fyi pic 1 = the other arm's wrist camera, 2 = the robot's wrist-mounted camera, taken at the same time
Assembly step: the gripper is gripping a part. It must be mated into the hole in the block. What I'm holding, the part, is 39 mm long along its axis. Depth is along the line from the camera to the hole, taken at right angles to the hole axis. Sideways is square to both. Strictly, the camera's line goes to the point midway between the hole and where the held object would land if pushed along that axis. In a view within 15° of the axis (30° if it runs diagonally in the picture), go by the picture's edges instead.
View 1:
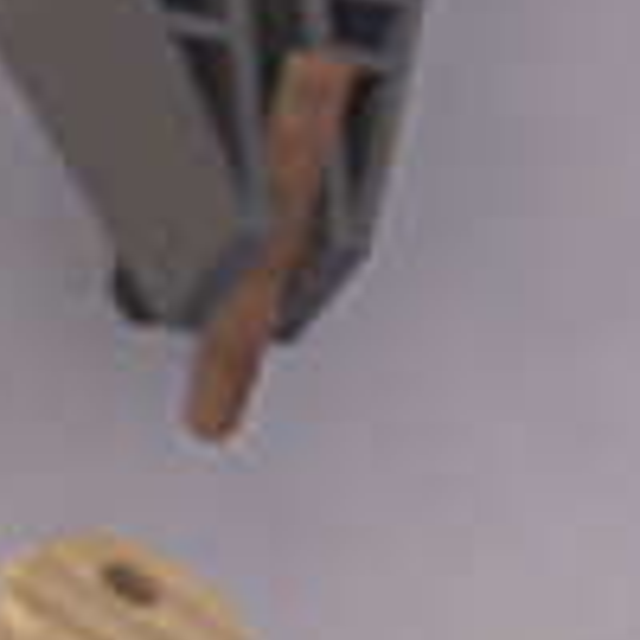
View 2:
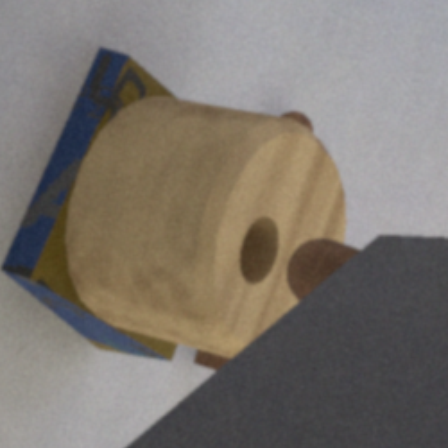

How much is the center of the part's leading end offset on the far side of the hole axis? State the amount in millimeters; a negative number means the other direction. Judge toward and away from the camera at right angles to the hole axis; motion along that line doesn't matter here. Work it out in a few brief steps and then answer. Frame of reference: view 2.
View 2: leading end at (294, 262), hole at (259, 250)
View 1: leading end at (203, 438), hole at (130, 584)
Let g be the gap along the axis, d the offset away from view 2's camera, and s the offset downward in view 2
s ≈ 0.4 mm
In view 2 it looks 3.2 mm out along the axis: 0.85 g + 0.53 d = 3.2
In view 1 it looks 15.7 mm out along the axis: 0.86 g - 0.51 d + 0.03 s = 15.7
Solving: g = 11.2 mm, d = -11.9 mm
Answer: -11.9
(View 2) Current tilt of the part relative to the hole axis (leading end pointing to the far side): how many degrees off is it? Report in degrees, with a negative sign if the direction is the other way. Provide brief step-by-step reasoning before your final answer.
If it were straight, the part would be seen about 59° from end-on
It's seen about 57° from end-on
Its back end leans 59 - 57 = 2° to the near side, so its leading end points to the far side
Answer: 2
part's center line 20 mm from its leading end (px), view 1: (263, 251)
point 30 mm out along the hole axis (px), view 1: (256, 320)
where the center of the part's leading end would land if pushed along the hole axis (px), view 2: (189, 239)
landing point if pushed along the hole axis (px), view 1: (159, 529)
